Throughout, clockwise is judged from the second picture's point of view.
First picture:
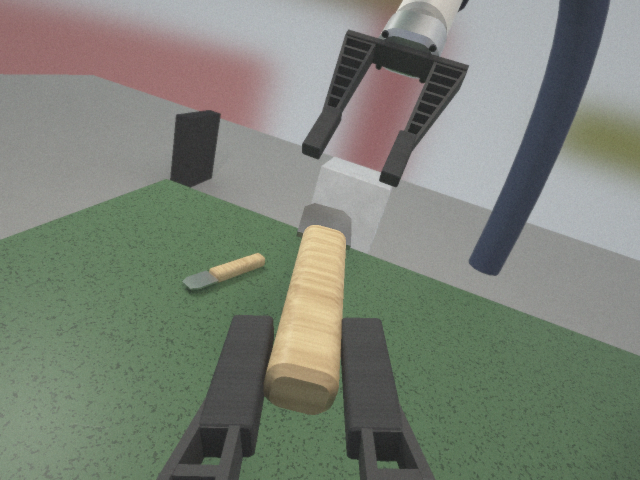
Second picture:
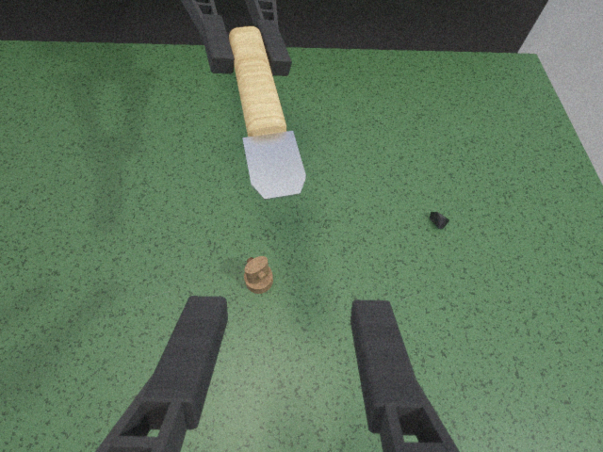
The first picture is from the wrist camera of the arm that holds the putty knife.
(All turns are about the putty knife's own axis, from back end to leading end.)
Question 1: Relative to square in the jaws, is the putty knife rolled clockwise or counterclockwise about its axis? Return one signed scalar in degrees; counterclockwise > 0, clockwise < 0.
13.2
